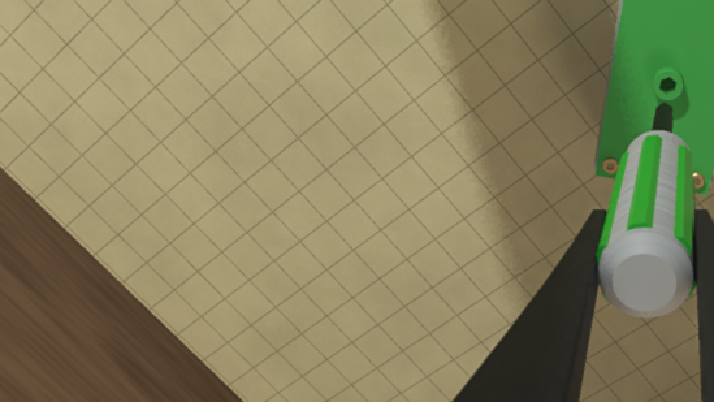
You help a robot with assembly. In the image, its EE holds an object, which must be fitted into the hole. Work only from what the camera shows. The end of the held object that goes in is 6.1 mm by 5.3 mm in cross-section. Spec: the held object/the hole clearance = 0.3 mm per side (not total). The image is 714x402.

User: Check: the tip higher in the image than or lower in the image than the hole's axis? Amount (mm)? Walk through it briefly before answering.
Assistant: Tip at (664, 111), hole at (668, 85)
Gap along the axis ≈ 41.4 mm
Pushed straight in, it lands at (666, 79)
Its miss has a component of 6.0 px toward the top of the picture
Scale that way ≈ 2.7 px/mm
Offset = 6.0 / 2.7 = 2.2 mm
Answer: 2.2 mm higher
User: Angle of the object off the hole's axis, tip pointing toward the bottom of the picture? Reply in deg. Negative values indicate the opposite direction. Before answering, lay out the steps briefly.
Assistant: Tip at (664, 111)
50 mm back along its center line: (658, 158)
If it were straight, that would be at (661, 163)
The difference has a component of 4.7 px toward the top of the picture
At about 3.58 px/mm, that's 4.7 / 3.58 = 1.3 mm
Its tail end leans asin(1.3 / 50) = 1° that way, so its tip points toward the bottom of the picture
Answer: 1
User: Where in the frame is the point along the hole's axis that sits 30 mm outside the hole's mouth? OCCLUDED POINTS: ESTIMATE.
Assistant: (666, 108)
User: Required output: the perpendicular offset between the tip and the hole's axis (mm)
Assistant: 2.3
